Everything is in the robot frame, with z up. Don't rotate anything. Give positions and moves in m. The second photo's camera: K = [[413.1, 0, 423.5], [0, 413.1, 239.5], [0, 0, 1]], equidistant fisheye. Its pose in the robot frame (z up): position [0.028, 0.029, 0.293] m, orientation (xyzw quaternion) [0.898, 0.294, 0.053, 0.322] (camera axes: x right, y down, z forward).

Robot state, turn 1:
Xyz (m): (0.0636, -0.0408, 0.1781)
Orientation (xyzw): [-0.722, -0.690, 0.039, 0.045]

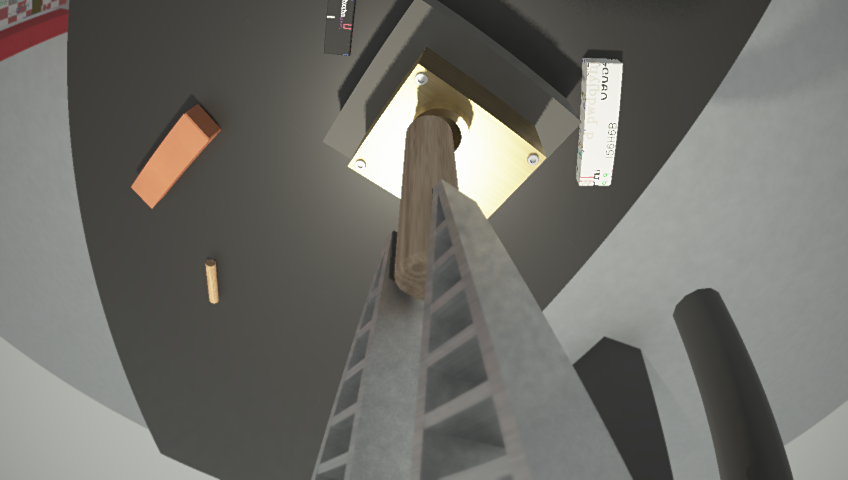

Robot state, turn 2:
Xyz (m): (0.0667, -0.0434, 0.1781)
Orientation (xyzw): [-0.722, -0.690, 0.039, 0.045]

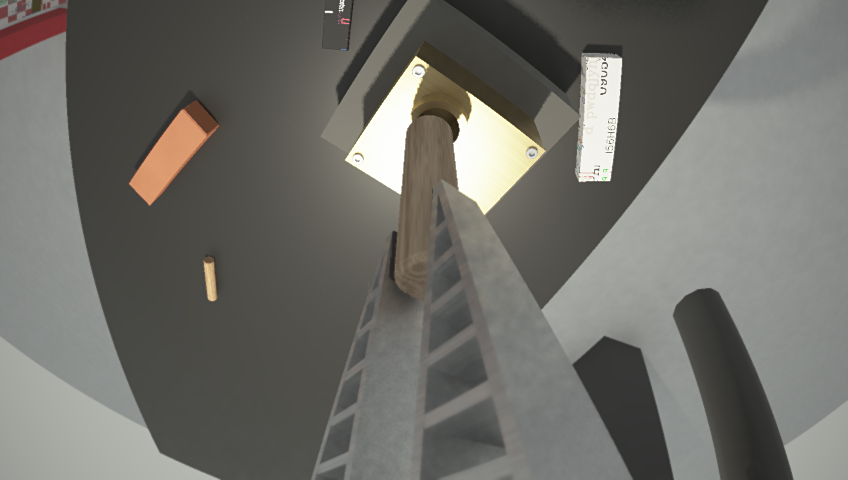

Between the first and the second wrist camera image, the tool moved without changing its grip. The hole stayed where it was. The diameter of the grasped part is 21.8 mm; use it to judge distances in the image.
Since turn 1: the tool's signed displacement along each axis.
(0.0031, -0.0026, 0.0000)

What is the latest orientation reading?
[-0.722, -0.690, 0.039, 0.045]
